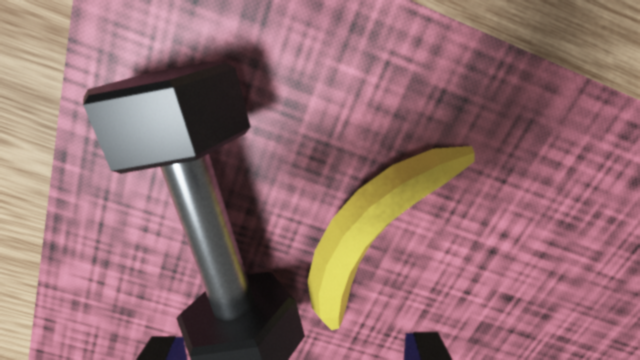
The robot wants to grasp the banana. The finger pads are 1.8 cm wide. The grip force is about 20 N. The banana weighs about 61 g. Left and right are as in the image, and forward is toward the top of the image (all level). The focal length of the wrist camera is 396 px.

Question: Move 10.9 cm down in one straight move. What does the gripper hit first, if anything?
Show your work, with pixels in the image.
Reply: Path of the gripper's tip: (295, 354) to (306, 203)
Height above the table: 12.0 cm to 1.1 cm
After 7.9 cm, a finger hits the dumbbell at (217, 246).
Answer: The dumbbell

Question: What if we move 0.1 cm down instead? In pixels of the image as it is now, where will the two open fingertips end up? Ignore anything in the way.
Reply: (188, 354) and (402, 350)

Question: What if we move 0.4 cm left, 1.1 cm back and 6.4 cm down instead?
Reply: (223, 267) and (368, 264)
